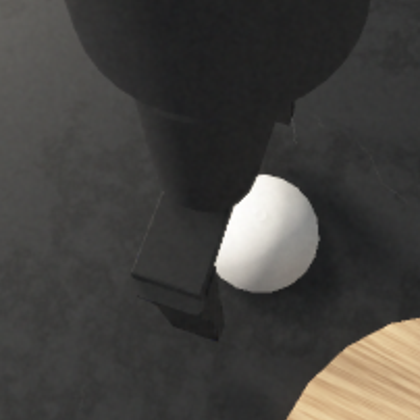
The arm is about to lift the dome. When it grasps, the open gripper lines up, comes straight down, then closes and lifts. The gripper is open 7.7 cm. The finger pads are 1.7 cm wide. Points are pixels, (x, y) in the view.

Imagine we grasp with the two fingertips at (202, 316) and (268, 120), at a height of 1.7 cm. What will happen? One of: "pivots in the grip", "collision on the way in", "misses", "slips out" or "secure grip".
slips out
